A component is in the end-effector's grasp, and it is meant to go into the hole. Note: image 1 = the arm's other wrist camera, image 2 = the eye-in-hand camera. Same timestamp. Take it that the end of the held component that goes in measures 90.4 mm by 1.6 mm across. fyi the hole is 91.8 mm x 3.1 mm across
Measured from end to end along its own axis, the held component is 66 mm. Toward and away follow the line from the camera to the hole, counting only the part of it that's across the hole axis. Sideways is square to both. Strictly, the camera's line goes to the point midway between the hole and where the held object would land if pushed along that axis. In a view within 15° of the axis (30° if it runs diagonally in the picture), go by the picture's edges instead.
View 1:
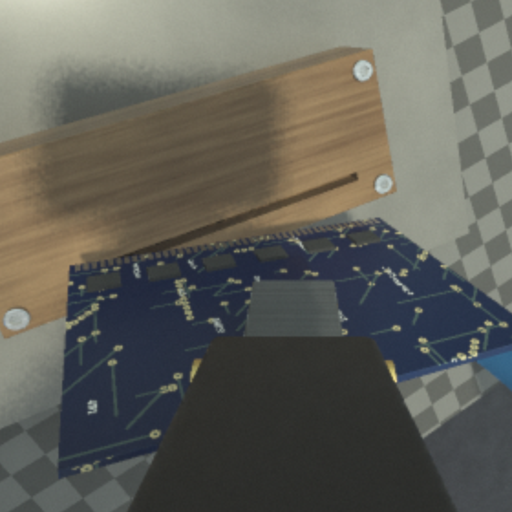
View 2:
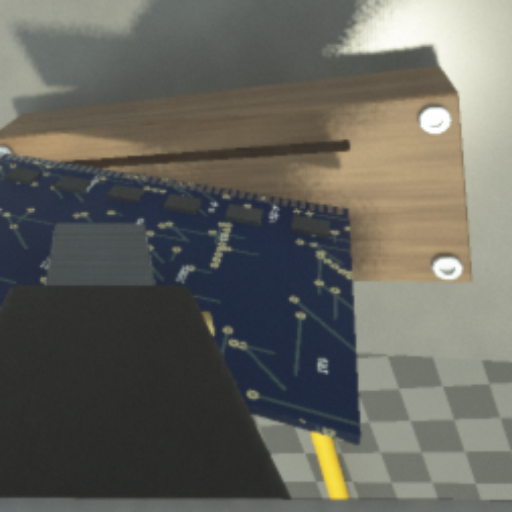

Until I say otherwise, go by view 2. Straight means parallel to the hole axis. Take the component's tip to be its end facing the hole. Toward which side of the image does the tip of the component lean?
Right

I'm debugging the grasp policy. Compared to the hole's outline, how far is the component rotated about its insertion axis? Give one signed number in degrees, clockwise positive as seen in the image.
13°

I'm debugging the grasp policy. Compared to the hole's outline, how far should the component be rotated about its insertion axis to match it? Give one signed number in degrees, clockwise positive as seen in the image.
-13°
